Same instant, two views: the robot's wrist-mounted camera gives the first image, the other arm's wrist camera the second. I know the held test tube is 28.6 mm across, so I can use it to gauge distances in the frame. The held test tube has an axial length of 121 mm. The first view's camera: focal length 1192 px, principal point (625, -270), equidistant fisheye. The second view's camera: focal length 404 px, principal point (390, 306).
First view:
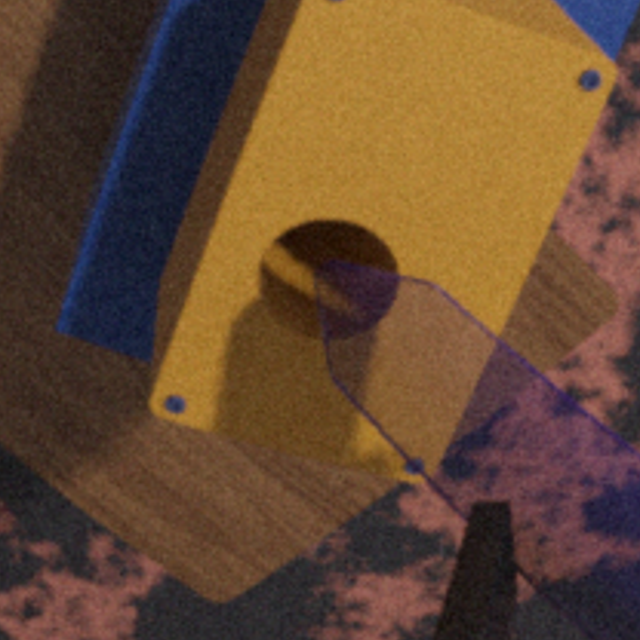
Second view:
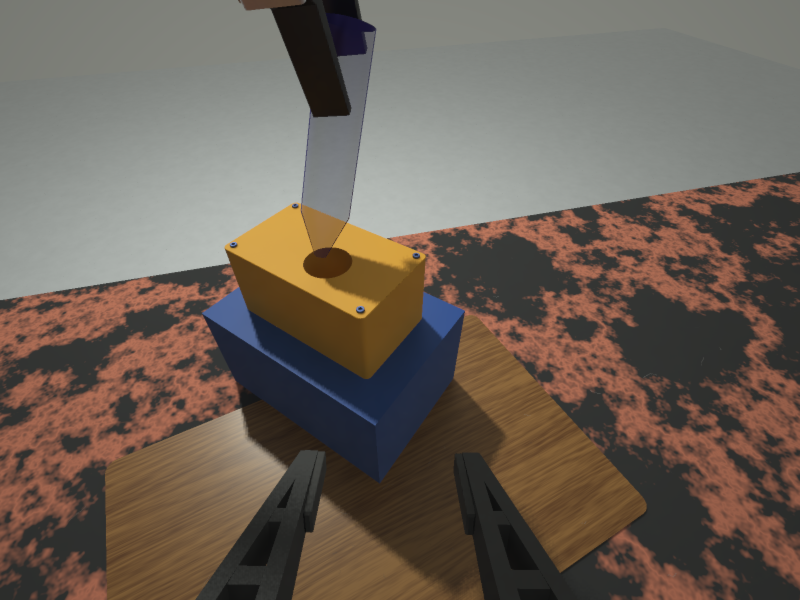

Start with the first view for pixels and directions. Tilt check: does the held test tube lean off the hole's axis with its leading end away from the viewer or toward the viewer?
toward
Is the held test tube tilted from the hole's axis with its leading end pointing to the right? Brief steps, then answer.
Leading end at (328, 274)
50 mm back along its center line: (464, 409)
If it were straight, that would be at (353, 408)
The difference has a component of 110.6 px to the right
At about 5.72 px/mm, that's 110.6 / 5.72 = 19.3 mm
Its tail end leans asin(19.3 / 50) = 23° that way, so its leading end points to the left
Final answer: no
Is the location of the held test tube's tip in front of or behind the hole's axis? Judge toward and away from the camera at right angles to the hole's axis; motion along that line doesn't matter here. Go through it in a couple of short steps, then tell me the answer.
The first view: leading end at (328, 274), hole at (328, 280)
The second view: leading end at (320, 255), hole at (327, 262)
Let g be the gap along the axis, d the offset away from the first view's camera, and s the offset to the right in the first view
s ≈ 0.1 mm
In the first view it looks -1.3 mm out along the axis: 0.49 g + 0.87 d = -1.3
In the second view it looks 4.5 mm out along the axis: 0.78 g - 0.2 d + 0.59 s = 4.5
Solving: g = 4.6 mm, d = -4.1 mm
Final answer: in front
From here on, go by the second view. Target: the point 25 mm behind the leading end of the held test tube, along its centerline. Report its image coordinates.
(325, 215)
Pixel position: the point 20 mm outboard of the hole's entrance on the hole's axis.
(323, 235)
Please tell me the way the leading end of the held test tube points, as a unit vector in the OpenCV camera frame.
[-0.18, 0.90, 0.39]
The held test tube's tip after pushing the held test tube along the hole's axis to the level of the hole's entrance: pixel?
(321, 261)
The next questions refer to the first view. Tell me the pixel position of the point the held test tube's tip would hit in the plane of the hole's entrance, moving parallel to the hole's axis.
(326, 264)
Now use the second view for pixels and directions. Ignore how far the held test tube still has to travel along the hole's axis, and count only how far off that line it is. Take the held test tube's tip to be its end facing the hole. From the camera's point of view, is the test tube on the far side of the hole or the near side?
The far side
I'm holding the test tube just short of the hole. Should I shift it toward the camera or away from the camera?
I should shift it toward the camera.
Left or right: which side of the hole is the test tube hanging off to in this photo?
left
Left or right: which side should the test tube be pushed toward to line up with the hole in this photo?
right
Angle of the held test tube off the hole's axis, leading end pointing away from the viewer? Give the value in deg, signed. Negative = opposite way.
-19
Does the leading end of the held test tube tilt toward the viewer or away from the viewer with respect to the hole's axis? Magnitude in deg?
19° toward
